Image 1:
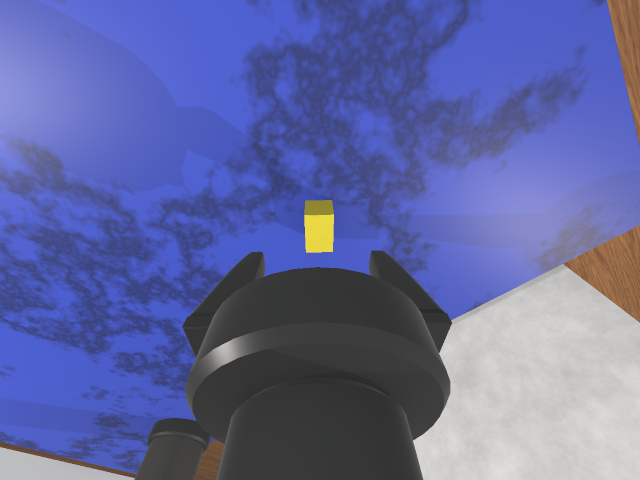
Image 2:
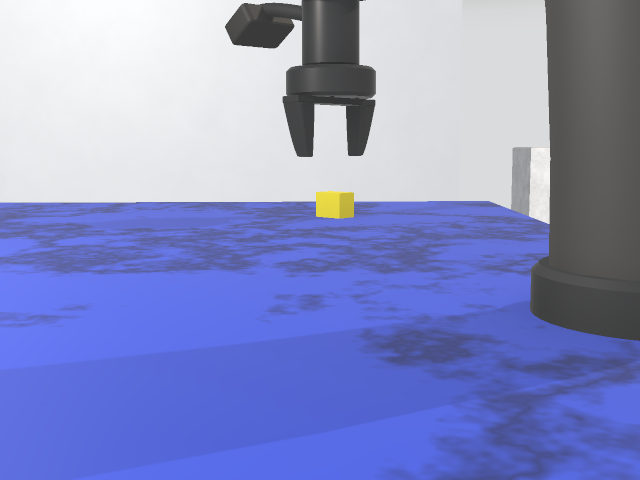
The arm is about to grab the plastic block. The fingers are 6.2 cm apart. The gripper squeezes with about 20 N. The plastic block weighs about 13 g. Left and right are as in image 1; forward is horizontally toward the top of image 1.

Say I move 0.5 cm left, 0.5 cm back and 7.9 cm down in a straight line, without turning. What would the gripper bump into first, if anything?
The table
